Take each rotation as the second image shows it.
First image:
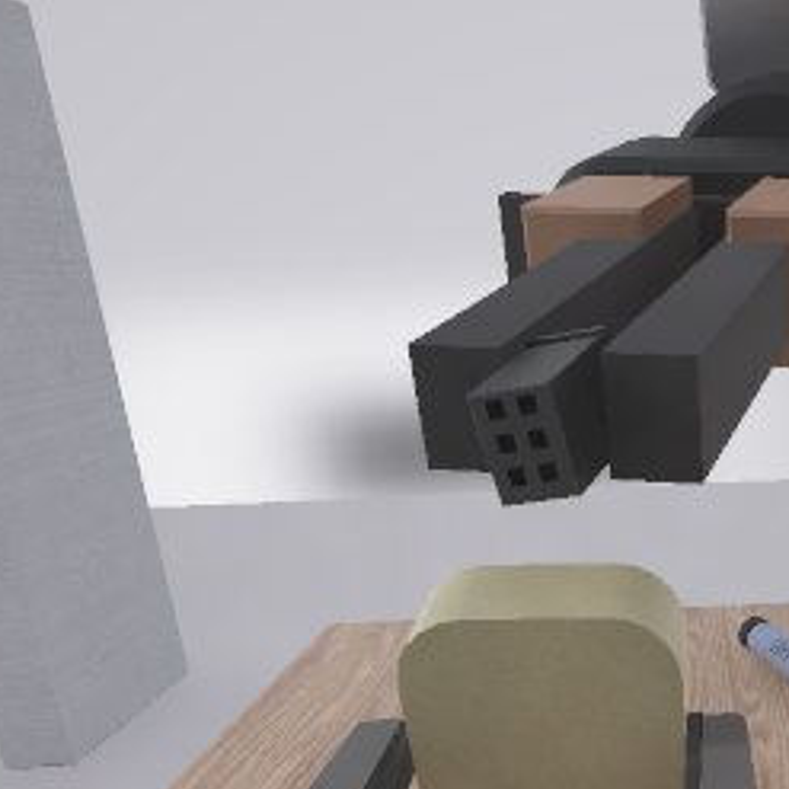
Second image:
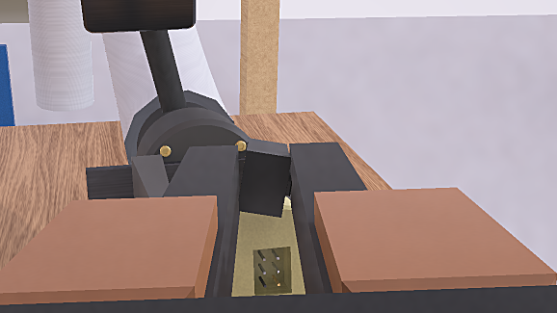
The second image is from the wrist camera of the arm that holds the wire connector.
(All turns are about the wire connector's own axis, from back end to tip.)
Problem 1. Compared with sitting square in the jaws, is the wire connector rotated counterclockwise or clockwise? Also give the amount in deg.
Clockwise, 11 degrees
